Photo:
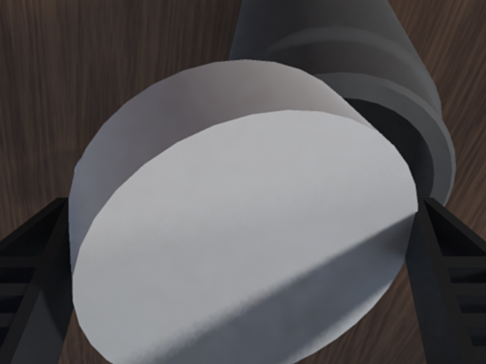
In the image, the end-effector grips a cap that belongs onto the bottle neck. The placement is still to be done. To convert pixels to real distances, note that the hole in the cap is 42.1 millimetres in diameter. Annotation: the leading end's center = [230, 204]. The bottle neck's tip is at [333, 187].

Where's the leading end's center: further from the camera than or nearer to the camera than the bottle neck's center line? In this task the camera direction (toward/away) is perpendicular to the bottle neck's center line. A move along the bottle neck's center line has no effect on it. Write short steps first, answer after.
Leading end at [230, 204], bottle neck at [333, 187]
Gap along the axis ≈ 8.5 mm
Pushed straight on, it lands at [234, 173]
Its miss has a component of 13.7 px nearer to the camera
Scale that way ≈ 4.75 px/mm
Offset = 13.7 / 4.75 = 2.9 mm
=> Nearer

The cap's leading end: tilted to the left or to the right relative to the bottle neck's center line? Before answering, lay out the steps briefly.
Leading end at [230, 204]
10 mm back along its center line: [249, 245]
If it were straight, that would be at [223, 248]
The difference has a component of 25.6 px to the right
At about 7.09 px/mm, that's 25.6 / 7.09 = 3.6 mm
Its tail end leans asin(3.6 / 10) = 21° that way, so its leading end points to the left
=> Left

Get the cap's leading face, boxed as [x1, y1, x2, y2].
[68, 59, 364, 311]

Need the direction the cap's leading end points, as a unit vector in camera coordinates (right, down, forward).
[-0.34, -0.56, 0.76]
